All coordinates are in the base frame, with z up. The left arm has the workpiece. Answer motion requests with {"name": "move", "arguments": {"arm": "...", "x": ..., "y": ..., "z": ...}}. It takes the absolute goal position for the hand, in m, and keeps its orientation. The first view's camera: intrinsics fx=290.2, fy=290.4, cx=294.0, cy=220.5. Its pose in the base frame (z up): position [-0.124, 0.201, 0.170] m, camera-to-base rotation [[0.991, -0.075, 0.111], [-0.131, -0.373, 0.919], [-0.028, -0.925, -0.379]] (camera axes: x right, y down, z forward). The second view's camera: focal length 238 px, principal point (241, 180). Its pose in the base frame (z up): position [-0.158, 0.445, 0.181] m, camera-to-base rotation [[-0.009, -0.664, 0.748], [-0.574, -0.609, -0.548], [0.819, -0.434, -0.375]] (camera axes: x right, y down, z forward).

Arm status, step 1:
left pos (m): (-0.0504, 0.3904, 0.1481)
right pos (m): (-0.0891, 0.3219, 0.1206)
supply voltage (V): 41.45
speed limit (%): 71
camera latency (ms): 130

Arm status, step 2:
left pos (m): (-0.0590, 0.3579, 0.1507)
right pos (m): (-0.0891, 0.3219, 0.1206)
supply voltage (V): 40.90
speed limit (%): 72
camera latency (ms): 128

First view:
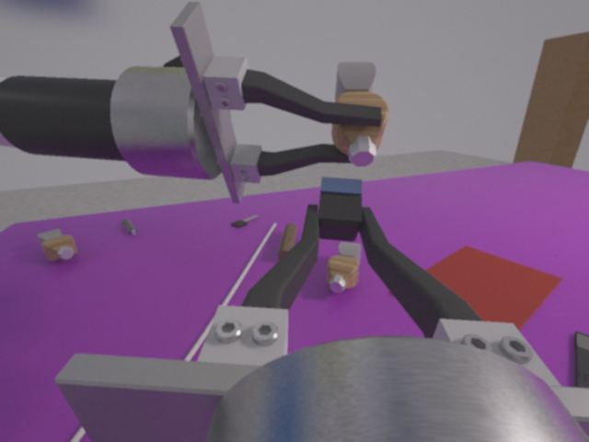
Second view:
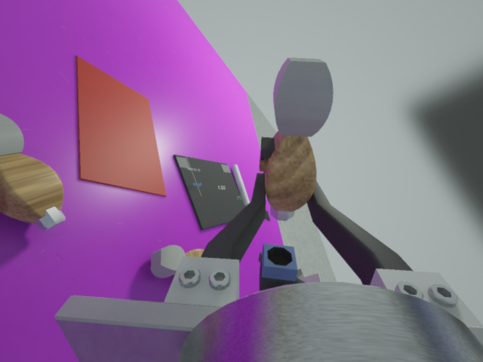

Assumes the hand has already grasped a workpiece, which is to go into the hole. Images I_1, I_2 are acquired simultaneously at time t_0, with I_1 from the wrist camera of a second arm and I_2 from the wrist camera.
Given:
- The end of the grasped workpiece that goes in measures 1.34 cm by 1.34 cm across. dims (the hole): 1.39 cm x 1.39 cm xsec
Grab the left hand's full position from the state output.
(-0.0590, 0.3579, 0.1507)
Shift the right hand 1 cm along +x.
{"name": "move", "arguments": {"arm": "right", "x": -0.0791, "y": 0.3219, "z": 0.1206}}
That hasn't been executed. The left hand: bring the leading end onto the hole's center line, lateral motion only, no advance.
{"name": "move", "arguments": {"arm": "left", "x": -0.0697, "y": 0.3597, "z": 0.1526}}
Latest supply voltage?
40.90 V
